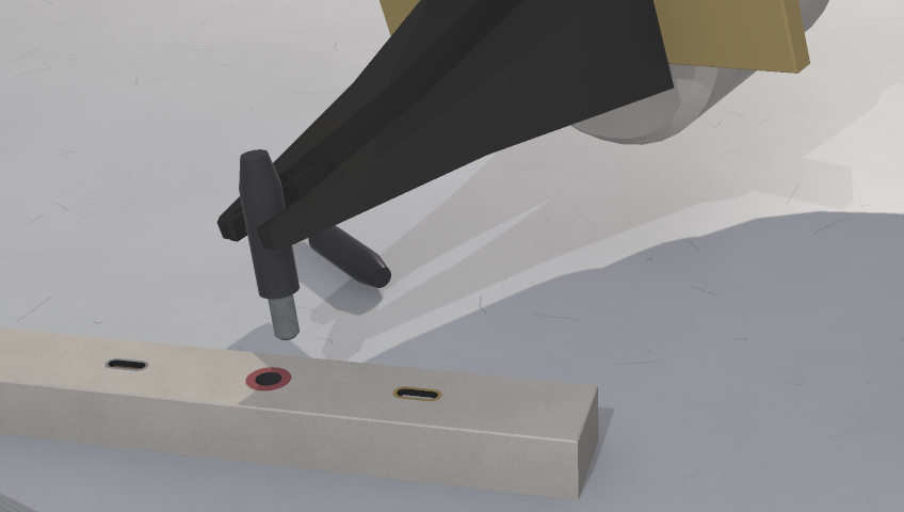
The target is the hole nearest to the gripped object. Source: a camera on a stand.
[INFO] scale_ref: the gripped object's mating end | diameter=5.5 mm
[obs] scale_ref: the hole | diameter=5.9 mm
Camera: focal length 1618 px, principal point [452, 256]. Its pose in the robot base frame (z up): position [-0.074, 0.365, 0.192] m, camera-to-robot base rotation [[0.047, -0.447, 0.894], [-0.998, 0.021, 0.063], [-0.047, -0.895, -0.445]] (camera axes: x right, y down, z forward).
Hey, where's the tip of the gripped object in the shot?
[287, 336]

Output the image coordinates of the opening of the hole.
[268, 379]

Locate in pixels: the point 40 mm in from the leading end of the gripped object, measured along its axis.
[255, 162]

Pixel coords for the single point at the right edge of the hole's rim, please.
[282, 377]

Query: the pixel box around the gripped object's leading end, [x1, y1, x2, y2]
[279, 332, 296, 340]

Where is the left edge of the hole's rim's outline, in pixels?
[254, 380]

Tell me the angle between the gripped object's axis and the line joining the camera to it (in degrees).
65 degrees

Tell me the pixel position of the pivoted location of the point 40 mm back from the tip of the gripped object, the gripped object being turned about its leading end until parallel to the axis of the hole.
[269, 165]

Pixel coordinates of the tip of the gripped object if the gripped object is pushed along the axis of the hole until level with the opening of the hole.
[291, 371]

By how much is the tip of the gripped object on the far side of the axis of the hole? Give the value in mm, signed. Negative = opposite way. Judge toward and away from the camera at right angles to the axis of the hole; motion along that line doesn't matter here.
2.1

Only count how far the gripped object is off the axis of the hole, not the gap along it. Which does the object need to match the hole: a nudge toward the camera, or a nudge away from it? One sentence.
It needs a nudge toward the camera.

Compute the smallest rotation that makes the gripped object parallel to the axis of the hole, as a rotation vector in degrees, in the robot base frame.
[5, -3, 0]

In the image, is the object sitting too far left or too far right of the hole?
Right

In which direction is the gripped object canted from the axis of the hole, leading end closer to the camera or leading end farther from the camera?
closer

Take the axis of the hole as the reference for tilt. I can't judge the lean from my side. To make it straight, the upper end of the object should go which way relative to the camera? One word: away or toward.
toward

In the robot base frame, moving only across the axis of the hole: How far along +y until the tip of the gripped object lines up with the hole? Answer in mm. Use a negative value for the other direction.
4.6

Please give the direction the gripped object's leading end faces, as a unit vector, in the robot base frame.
[-0.06, -0.08, -0.99]
